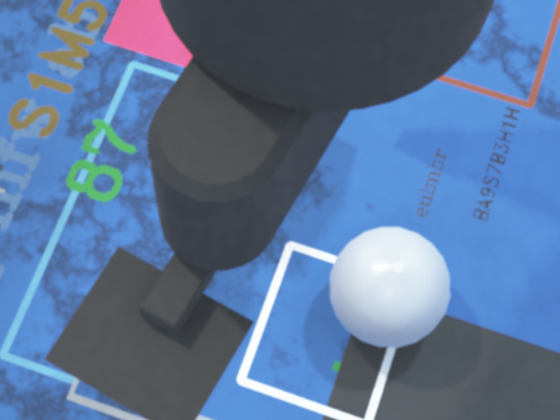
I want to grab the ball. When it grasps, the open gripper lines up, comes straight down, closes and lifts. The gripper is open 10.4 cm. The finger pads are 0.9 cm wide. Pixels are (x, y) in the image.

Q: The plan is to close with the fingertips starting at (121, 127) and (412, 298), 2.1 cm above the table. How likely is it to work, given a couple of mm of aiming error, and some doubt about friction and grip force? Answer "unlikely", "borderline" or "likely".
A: unlikely
